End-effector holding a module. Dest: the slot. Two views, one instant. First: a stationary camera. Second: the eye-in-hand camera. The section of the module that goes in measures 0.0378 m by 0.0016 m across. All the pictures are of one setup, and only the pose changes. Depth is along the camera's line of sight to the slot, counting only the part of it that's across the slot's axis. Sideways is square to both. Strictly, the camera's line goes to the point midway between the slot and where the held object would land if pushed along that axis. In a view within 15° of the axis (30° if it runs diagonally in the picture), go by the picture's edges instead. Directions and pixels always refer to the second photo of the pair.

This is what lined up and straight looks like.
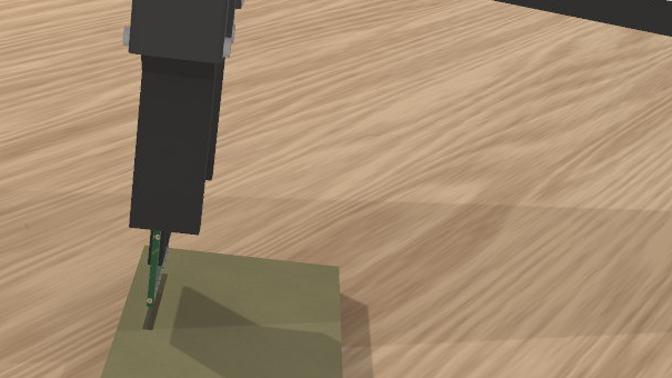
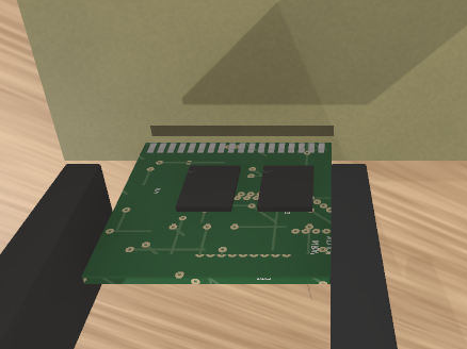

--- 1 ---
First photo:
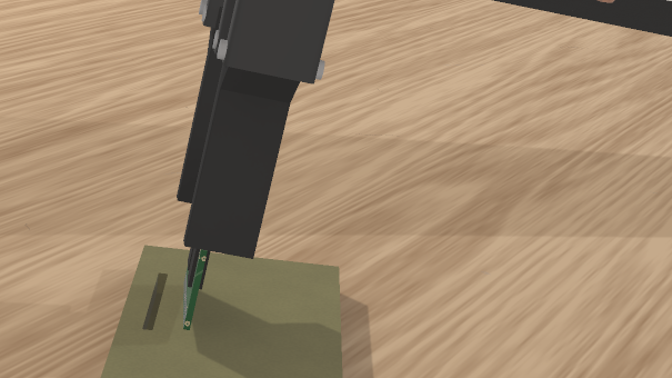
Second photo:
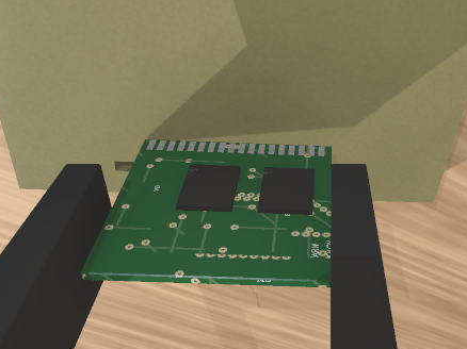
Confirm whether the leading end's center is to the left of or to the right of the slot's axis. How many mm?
Right, 5.7 mm
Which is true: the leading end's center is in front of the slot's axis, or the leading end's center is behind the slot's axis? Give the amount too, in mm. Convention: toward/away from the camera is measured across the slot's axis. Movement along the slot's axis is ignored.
In front, 8.8 mm
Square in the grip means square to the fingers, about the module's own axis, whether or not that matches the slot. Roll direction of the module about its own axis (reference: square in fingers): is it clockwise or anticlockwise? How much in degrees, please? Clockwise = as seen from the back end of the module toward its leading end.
Clockwise, 2.6°
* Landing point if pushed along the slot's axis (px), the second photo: (239, 140)

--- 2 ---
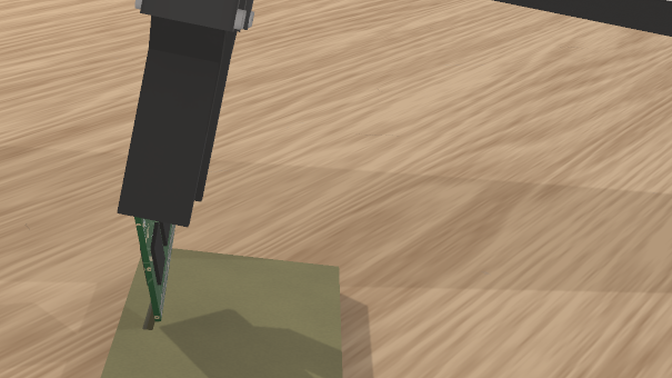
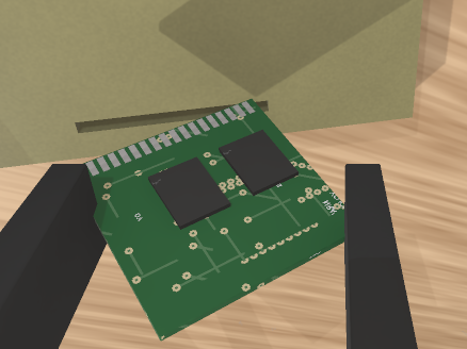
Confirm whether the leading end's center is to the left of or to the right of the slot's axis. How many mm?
Left, 1.6 mm
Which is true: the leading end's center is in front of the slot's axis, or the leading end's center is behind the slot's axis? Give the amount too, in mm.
In front, 1.6 mm
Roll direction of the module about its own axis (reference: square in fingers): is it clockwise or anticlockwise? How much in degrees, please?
Clockwise, 5.4°
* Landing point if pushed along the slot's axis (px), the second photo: (166, 109)

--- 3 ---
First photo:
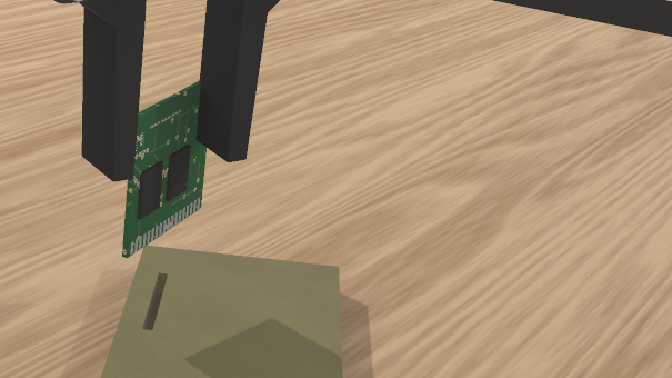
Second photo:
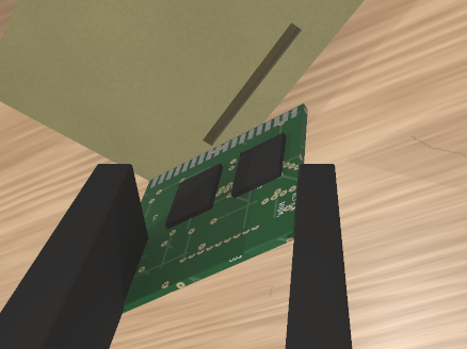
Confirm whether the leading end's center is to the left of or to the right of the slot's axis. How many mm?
Left, 0.8 mm
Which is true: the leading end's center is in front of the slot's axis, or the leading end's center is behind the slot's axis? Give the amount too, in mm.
Behind, 2.8 mm
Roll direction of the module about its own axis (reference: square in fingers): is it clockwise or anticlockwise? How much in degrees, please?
Anticlockwise, 29.1°
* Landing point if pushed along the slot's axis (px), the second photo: (241, 97)
